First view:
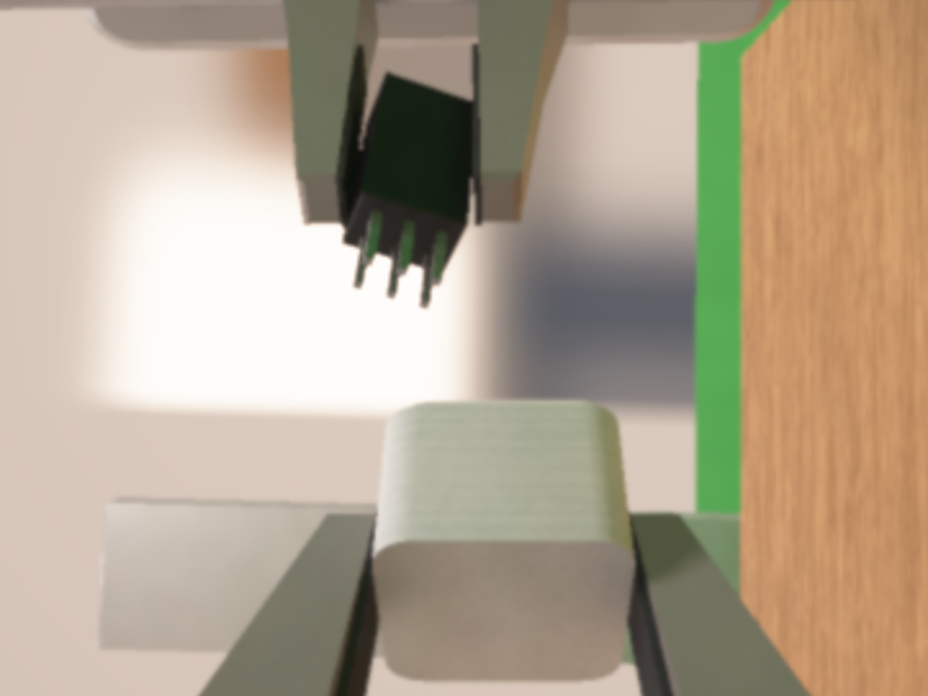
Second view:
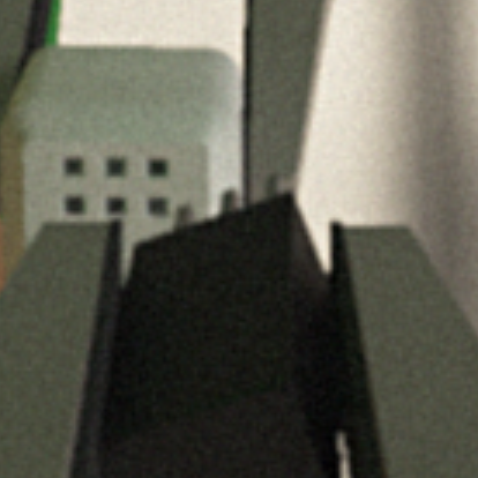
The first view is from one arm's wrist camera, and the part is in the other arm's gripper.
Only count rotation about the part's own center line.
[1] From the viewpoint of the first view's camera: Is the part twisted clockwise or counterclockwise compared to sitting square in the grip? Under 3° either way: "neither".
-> Clockwise
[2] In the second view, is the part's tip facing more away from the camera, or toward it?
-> Away
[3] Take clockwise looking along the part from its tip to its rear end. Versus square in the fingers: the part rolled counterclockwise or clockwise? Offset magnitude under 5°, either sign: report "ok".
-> Clockwise
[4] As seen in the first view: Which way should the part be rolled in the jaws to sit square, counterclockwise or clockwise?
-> Counterclockwise
